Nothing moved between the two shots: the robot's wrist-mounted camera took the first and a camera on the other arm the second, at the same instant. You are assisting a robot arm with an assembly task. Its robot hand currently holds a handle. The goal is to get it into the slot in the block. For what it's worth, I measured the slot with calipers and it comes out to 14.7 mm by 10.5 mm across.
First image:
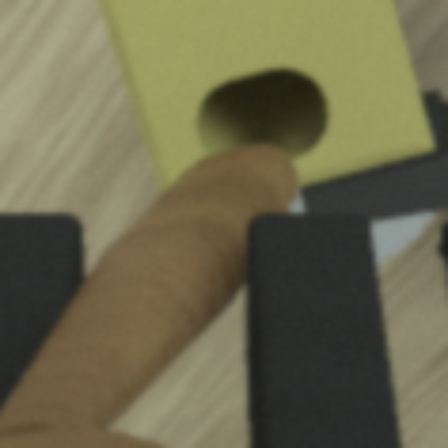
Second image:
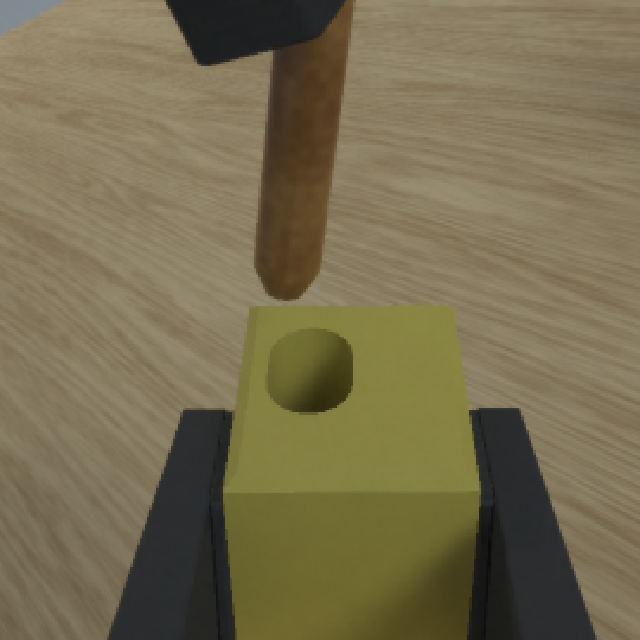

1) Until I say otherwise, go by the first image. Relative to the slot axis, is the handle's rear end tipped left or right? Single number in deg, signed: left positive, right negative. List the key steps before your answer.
Leading end at [246, 179]
50 mm back along its center line: [135, 317]
If it were straight, that would be at [215, 383]
The difference has a component of 88.7 px left
At about 14.13 px/mm, that's 88.7 / 14.13 = 6.3 mm
Its rear end leans asin(6.3 / 50) = 7° that way, so its leading end points right
Final answer: +7
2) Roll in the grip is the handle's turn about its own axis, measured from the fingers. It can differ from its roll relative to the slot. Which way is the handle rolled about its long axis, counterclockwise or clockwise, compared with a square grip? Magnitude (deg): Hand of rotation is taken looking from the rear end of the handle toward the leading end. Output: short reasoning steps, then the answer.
Across its leading end, its midline runs from [240, 157] to [252, 201]
Square in the fingers, that would run from [246, 156] to [246, 201]
So it's rolled about 16° counterclockwise
Final answer: counterclockwise, 16°
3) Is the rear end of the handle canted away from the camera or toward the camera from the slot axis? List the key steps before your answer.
Leading end at [246, 179]
50 mm back along its center line: [135, 317]
If it were straight, that would be at [215, 383]
The difference has a component of 50.1 px toward the camera
At about 13.13 px/mm, that's 50.1 / 13.13 = 3.8 mm
Its rear end leans asin(3.8 / 50) = 4° that way, so its leading end points away from the camera
Final answer: toward
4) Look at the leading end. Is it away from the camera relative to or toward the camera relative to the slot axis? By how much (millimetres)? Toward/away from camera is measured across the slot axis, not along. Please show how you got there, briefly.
The first image: leading end at [246, 179], slot at [262, 119]
The second image: leading end at [285, 282], slot at [310, 368]
Let g be the gap along the axis, d the offset away from the first image's camera, and s the offset to the right in the first image
s ≈ -0.8 mm
In the first image it looks 6.3 mm out along the axis: 0.25 g + 0.97 d + 0.01 s = 6.3
In the second image it looks 9.9 mm out along the axis: 0.73 g + 0.32 d - 0.6 s = 9.9
Solving: g = 11.3 mm, d = 3.6 mm
Final answer: away, 3.6 mm
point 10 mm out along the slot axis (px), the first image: [259, 144]
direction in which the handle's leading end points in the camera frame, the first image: [0.19, -0.14, 0.97]
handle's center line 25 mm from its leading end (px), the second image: [306, 87]
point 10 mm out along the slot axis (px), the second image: [308, 304]
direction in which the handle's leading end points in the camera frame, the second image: [-0.13, 0.91, 0.39]
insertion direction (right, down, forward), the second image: [-0.01, 0.88, 0.47]
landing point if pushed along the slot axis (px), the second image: [288, 356]
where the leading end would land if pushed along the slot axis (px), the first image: [250, 149]
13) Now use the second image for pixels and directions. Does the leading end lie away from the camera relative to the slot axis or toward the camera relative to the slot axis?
away
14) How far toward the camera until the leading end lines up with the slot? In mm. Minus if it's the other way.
+2.4
